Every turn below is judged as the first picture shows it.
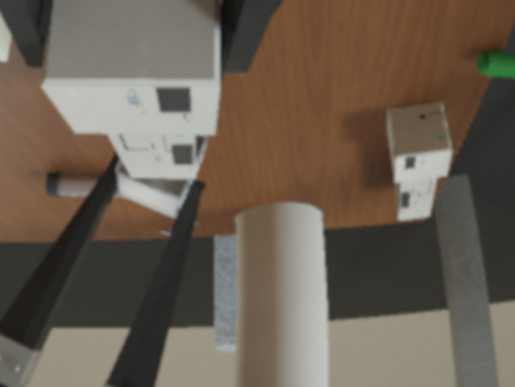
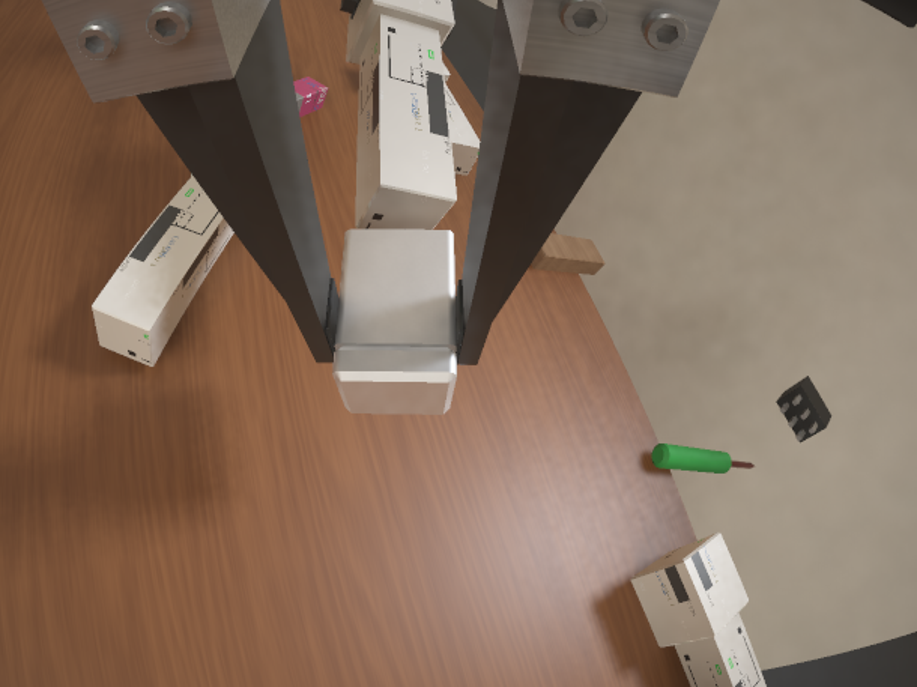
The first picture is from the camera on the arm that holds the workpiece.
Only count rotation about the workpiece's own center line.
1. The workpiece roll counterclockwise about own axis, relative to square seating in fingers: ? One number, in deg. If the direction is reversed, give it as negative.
0
